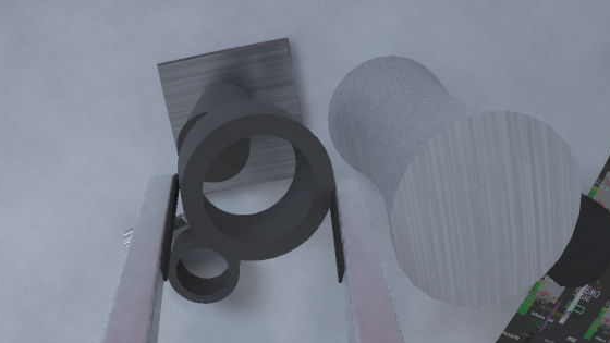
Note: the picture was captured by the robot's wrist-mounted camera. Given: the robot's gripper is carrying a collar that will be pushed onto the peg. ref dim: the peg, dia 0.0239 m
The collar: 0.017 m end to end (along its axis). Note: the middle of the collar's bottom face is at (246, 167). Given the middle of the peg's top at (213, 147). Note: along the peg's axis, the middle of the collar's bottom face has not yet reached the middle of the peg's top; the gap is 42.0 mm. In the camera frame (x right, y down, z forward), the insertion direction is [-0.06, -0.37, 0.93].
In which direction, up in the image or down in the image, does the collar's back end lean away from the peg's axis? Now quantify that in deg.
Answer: 0°
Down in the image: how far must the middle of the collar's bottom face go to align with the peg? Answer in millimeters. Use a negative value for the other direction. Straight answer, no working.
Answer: 6
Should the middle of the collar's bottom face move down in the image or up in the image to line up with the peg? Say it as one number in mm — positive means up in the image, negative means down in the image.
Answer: -6
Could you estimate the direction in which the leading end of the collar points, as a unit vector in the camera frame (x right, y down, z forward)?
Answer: [-0.25, -0.37, 0.90]
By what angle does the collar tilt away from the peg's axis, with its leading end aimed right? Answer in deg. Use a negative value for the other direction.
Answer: -11
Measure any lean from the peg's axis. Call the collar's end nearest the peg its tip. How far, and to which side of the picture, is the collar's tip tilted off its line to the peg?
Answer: 11° to the left
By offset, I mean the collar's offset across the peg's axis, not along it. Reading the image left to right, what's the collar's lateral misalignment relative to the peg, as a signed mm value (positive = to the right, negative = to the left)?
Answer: +12 mm
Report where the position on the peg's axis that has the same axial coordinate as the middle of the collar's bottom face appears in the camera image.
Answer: (200, 192)
